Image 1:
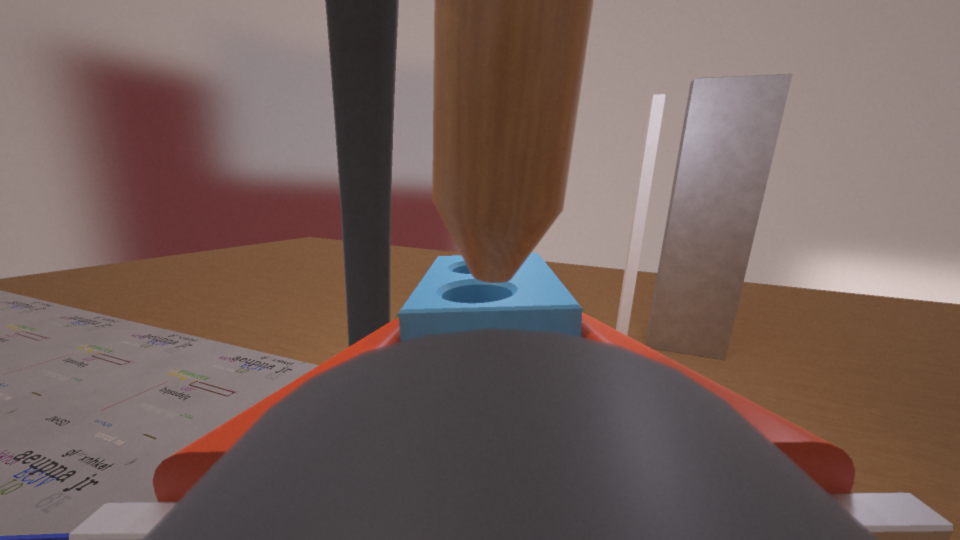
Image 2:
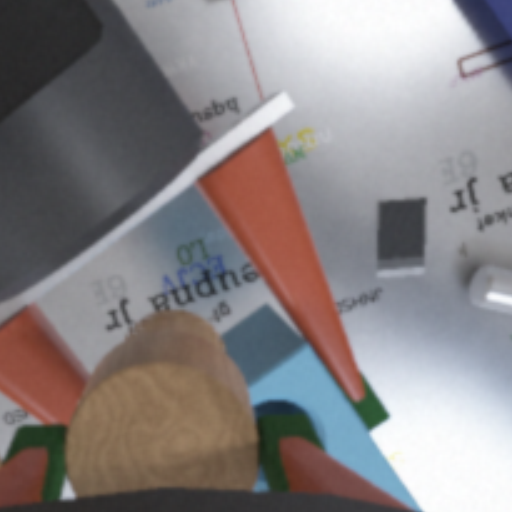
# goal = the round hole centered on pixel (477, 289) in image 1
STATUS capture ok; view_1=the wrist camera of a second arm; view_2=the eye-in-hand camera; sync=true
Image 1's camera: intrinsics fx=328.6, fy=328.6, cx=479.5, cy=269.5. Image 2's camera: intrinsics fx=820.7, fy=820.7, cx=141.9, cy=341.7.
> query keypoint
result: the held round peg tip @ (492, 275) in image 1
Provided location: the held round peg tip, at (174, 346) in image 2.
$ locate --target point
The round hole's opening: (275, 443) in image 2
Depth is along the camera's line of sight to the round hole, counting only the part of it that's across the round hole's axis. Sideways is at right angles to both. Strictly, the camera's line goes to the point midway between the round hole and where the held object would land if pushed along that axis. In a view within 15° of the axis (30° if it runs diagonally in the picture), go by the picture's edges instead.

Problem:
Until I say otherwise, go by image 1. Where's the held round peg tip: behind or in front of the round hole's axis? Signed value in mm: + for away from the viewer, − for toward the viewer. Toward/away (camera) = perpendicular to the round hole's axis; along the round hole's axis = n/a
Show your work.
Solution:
Image 1: tip at (492, 275), round hole at (477, 289)
Image 2: tip at (174, 346), round hole at (275, 443)
Let g be the gap along the axis, d the offset away from image 1's camera, and s the offset to the right in image 1
s ≈ 4.4 mm
In image 1 it looks 3.0 mm out along the axis: 0.95 g + 0.3 d - 0.01 s = 3.0
In image 2 it looks -35.4 mm out along the axis: 0.43 g + 0.9 d + 0.1 s = -35.4
Solving: g = 18.6 mm, d = -48.7 mm
Answer: -48.7
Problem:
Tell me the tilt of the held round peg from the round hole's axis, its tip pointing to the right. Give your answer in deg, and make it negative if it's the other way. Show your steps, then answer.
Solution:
Tip at (492, 275)
50 mm back along its center line: (512, 7)
If it were straight, that would be at (485, 20)
The difference has a component of 25.9 px to the right
At about 5.5 px/mm, that's 25.9 / 5.5 = 4.7 mm
Its back end leans asin(4.7 / 50) = 5° that way, so its tip points to the left
Answer: -5
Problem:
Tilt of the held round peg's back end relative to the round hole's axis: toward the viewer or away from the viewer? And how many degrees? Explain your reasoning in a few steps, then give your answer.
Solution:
Tip at (492, 275)
50 mm back along its center line: (512, 7)
If it were straight, that would be at (485, 20)
The difference has a component of 14.4 px toward the viewer
At about 2.84 px/mm, that's 14.4 / 2.84 = 5.1 mm
Its back end leans asin(5.1 / 50) = 6° that way, so its tip points away from the viewer
Answer: 6° toward
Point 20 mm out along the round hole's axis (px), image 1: (474, 237)
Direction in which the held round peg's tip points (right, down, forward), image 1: [-0.06, 0.94, 0.34]
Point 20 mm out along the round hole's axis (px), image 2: (291, 470)
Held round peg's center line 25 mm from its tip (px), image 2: (171, 371)
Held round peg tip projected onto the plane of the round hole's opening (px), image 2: (167, 329)
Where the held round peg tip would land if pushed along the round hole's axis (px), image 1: (494, 349)
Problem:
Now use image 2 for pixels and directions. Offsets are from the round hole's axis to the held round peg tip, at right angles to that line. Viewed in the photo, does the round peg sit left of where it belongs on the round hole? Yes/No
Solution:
Yes
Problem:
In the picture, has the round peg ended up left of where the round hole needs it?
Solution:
Yes
